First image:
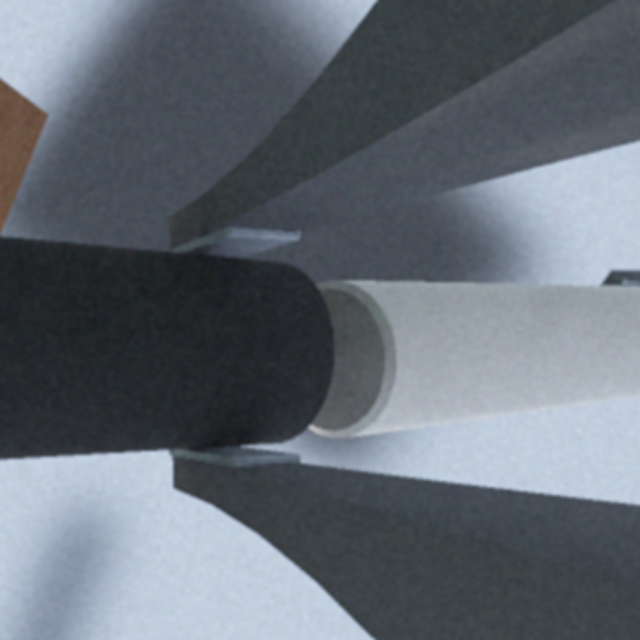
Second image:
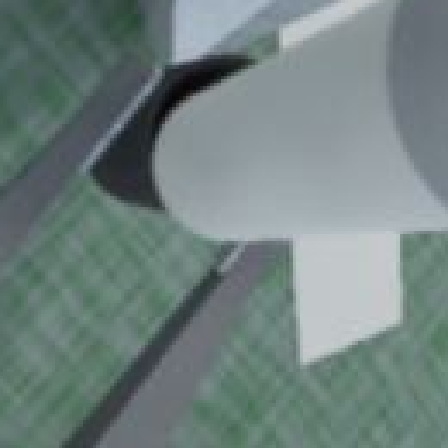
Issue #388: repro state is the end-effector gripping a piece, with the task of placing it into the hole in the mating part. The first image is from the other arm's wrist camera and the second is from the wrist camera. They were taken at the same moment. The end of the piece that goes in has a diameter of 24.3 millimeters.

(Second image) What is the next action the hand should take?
Swing the piece's back end 4.3° toward the bottom of the picture, pivoting on its tip. Shift the piece 1.7 mm to the right and 4.1 mm toward the top of the picture. Then slide it straight in.
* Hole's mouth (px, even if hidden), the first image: (268, 353)
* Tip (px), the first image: (327, 360)
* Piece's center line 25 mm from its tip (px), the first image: (428, 354)
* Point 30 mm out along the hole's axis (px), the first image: (402, 355)
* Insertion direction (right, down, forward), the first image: [-0.85, 0.01, -0.53]
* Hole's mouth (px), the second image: (227, 139)
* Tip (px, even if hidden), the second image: (229, 164)
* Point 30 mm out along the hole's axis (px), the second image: (276, 138)
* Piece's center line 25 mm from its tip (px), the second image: (268, 153)
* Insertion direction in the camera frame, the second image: [-0.35, 0.01, 0.94]
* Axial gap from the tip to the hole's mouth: 8.0 mm
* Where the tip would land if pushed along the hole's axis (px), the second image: (217, 164)
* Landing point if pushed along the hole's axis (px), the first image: (287, 359)
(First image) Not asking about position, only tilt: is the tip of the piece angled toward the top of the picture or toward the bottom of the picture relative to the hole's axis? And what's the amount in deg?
2.7° down
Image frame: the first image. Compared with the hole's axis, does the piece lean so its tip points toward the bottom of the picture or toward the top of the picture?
Down
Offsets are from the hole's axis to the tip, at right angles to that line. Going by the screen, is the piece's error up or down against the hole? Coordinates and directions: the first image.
The error is down on the screen.
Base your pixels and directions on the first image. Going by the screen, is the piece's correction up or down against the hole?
The correction is up on the screen.
